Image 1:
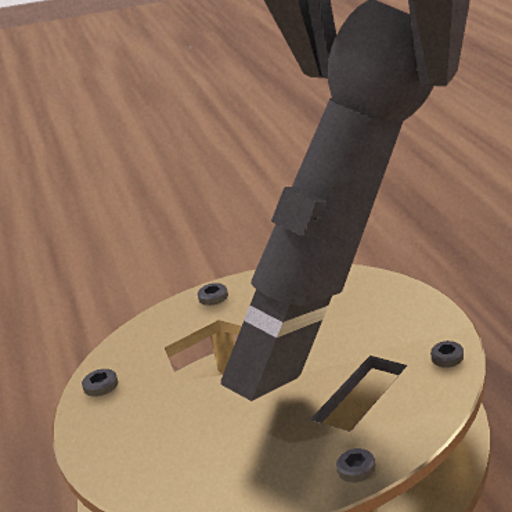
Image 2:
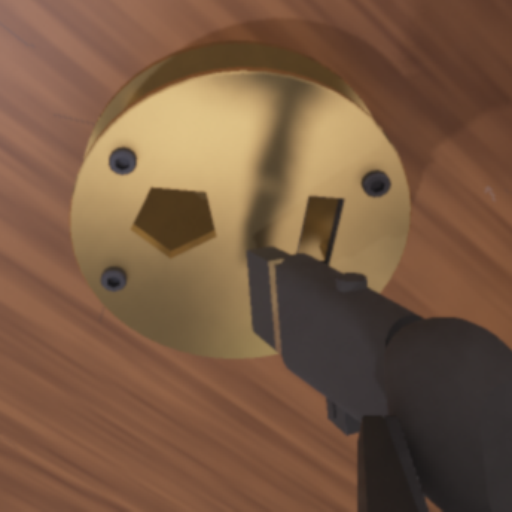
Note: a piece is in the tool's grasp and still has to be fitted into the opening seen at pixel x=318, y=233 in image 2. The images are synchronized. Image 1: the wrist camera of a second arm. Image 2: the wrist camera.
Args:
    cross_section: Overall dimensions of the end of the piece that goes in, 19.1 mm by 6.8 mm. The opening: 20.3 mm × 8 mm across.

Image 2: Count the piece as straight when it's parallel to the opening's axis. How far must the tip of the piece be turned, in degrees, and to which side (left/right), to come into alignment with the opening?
23.8 degrees, right

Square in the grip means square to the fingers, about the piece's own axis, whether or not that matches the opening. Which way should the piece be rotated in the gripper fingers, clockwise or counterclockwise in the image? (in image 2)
Clockwise

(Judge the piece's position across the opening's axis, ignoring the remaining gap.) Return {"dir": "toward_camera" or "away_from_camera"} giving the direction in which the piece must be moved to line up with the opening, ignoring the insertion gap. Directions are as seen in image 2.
{"dir": "toward_camera"}

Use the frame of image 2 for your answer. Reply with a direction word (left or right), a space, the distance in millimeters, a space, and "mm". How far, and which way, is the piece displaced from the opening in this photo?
left 16.7 mm

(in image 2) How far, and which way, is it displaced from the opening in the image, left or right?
16.7 mm left

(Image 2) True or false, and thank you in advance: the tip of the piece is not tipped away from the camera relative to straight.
False

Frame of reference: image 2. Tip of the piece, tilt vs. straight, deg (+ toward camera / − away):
-20.7°

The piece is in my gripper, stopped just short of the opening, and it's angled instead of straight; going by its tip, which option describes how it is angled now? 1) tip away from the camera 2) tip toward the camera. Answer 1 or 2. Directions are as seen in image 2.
1

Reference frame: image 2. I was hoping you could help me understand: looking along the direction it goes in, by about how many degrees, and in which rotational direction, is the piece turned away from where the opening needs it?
6.2° counterclockwise

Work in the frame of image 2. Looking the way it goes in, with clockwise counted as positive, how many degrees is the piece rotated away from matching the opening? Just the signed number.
-6.2

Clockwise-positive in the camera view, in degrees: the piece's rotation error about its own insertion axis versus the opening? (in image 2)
-6.2°
